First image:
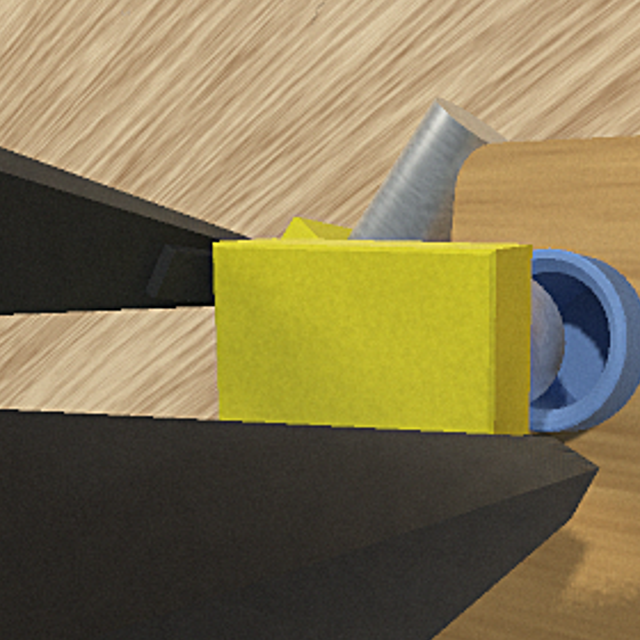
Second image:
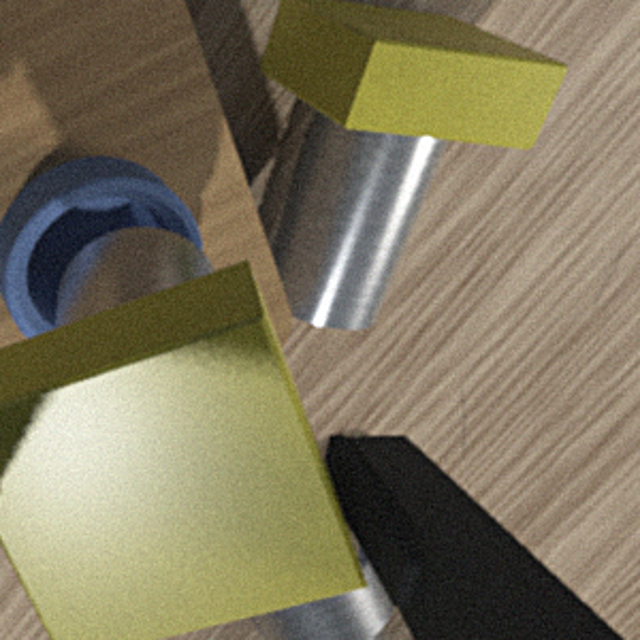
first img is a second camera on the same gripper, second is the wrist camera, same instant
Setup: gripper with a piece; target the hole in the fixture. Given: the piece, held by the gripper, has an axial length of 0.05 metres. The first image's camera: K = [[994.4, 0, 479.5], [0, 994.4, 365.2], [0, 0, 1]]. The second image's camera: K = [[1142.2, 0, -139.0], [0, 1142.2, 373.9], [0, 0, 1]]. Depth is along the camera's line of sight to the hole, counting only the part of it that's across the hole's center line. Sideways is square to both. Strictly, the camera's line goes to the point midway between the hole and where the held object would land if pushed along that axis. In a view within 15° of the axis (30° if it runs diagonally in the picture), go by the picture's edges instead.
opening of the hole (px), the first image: (541, 340)
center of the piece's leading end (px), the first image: (495, 339)
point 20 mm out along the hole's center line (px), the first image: (473, 333)
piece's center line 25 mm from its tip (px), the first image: (434, 364)
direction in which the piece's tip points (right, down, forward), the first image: [0.33, -0.15, 0.93]
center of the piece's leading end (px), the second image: (138, 302)
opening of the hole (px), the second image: (105, 274)
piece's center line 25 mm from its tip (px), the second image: (144, 388)
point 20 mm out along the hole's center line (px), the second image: (149, 338)
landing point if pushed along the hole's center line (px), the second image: (113, 266)
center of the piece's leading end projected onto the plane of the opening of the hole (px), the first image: (533, 343)

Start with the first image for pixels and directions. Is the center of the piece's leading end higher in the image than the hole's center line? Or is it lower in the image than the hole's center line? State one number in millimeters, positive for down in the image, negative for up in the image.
+0.6

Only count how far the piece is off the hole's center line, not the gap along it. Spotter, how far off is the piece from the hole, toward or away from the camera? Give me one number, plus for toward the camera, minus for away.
-1.5 mm

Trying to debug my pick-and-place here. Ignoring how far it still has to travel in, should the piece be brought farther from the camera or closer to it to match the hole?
Closer

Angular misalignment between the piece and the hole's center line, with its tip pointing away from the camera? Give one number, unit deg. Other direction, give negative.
+14.3

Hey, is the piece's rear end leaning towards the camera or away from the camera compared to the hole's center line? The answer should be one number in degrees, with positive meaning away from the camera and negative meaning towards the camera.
-14.3

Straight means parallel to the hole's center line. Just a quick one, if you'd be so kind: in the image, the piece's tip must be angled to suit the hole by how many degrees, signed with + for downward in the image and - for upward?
+9.1°

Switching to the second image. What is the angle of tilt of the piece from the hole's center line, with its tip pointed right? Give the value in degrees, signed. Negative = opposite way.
+12.1

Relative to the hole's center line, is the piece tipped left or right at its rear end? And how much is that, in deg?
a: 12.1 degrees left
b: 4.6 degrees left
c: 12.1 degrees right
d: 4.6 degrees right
a
